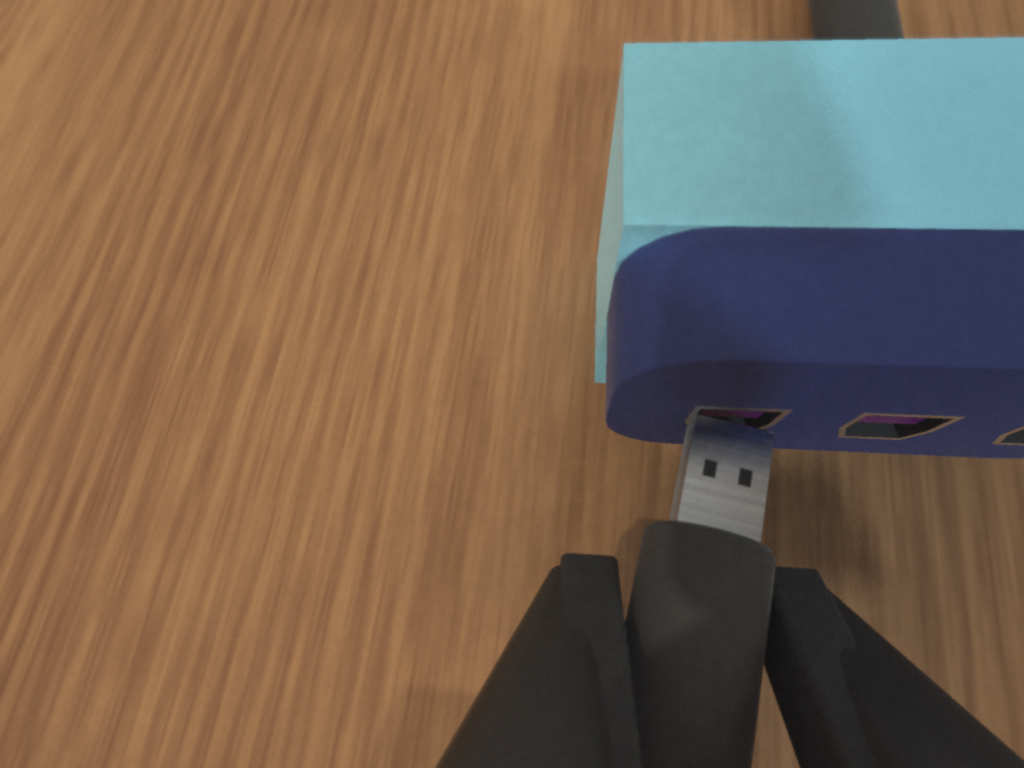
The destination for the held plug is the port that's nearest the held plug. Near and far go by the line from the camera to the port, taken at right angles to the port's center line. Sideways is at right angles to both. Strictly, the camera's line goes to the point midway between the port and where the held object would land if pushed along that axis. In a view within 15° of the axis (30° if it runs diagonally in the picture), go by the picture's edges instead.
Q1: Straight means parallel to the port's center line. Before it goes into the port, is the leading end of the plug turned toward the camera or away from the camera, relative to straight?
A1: away
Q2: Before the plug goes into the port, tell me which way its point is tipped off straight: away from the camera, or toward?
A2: Away
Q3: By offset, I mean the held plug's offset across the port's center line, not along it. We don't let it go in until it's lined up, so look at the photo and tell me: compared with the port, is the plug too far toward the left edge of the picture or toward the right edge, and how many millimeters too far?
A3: Toward the left edge, 0.7 mm
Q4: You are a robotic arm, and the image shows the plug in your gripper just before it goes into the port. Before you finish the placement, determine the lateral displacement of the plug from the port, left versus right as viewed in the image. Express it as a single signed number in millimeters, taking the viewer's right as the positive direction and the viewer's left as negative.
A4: -0.7 mm
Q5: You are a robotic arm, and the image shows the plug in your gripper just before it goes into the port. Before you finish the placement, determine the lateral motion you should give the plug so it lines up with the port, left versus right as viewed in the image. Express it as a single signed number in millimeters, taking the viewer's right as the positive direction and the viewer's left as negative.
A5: +0.7 mm
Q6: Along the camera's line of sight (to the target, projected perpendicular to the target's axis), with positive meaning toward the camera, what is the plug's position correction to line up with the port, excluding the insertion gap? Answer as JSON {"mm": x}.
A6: {"mm": 0.9}
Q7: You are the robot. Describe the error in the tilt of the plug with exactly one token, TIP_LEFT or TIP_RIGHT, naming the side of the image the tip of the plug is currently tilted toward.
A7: TIP_RIGHT
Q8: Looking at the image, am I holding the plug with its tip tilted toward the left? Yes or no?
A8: No
